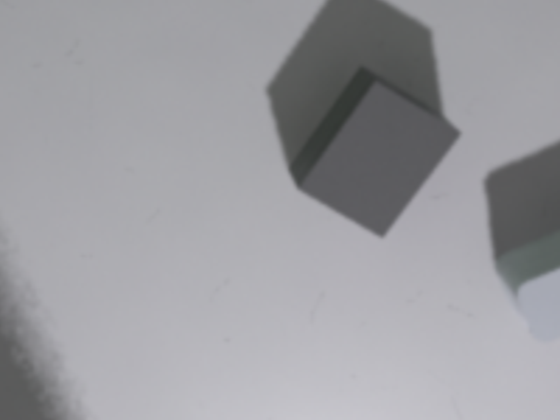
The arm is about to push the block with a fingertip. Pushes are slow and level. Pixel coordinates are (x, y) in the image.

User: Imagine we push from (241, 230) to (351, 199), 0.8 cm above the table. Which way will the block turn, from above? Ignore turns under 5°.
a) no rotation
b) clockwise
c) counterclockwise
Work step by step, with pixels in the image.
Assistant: In the image, it goes mostly right.
The center of mass is at (371, 151).
The push's line passes below the center of mass.
Pushing right, below the center of mass, turns it counterclockwise.
Answer: c
